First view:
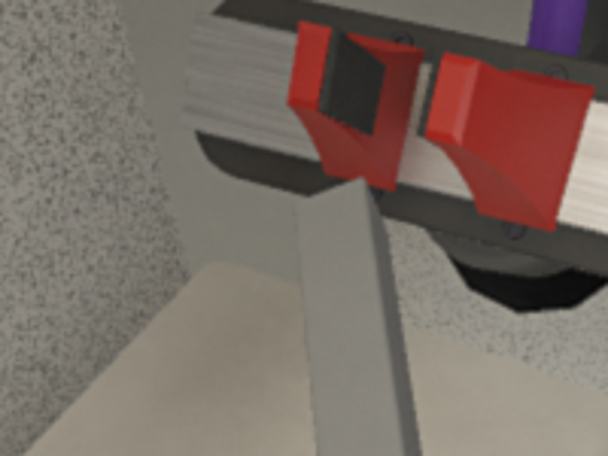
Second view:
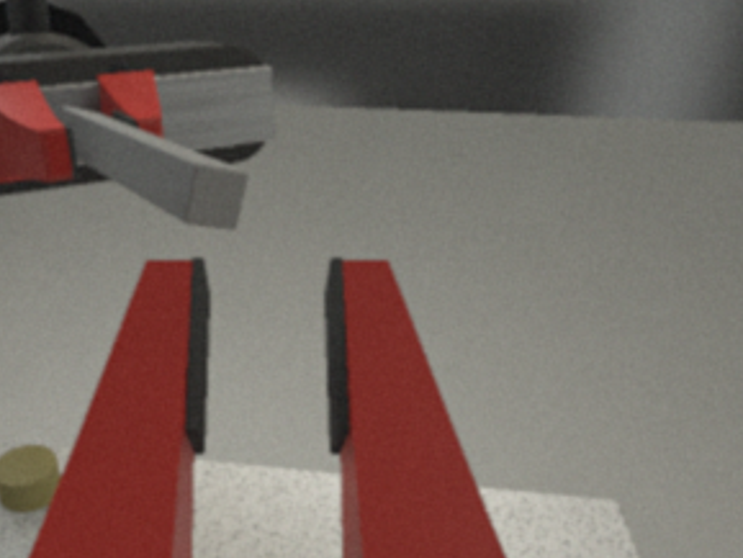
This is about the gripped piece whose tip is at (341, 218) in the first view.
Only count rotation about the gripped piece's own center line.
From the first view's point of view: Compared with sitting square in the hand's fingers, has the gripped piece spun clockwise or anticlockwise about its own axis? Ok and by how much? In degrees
anticlockwise, 18°
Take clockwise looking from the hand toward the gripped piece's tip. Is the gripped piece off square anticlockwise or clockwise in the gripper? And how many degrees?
anticlockwise, 18°
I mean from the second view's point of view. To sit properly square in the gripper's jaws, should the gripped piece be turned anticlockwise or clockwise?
anticlockwise
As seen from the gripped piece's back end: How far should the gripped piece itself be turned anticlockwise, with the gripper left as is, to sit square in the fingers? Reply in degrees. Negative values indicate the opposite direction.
-18
